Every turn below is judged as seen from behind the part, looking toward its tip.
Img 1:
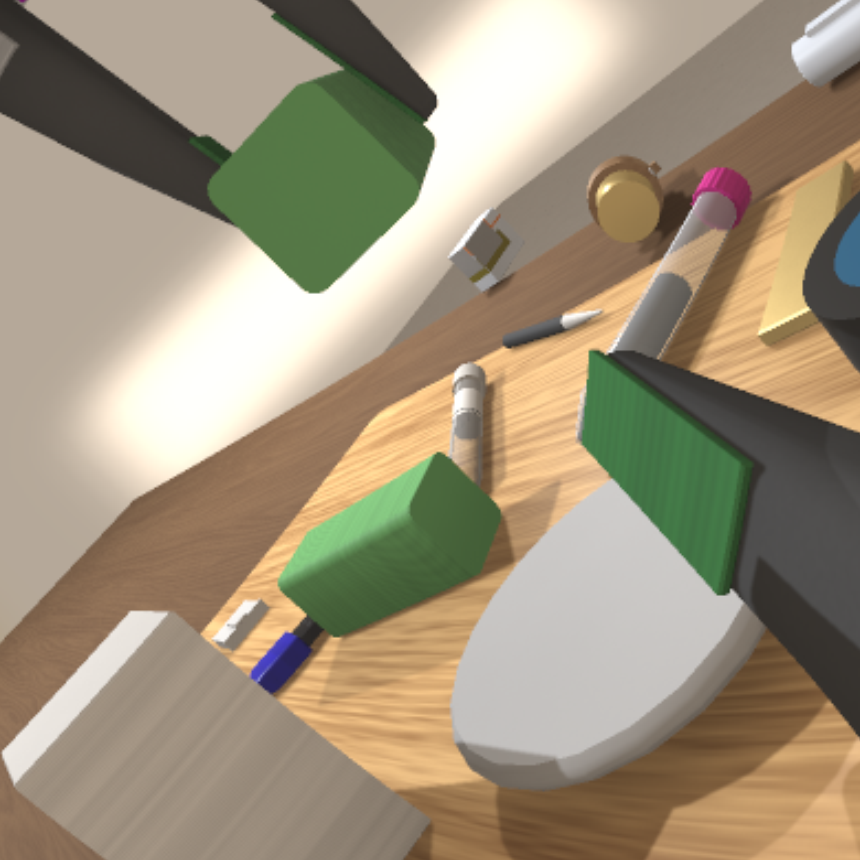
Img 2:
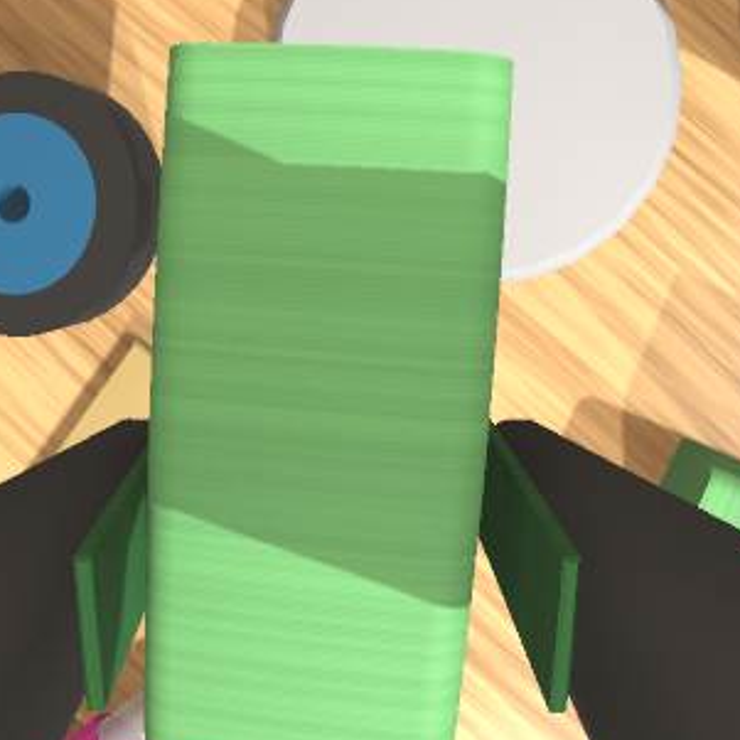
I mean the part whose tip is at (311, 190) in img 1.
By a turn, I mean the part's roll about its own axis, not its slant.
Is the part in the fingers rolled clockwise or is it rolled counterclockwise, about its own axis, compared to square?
Counterclockwise
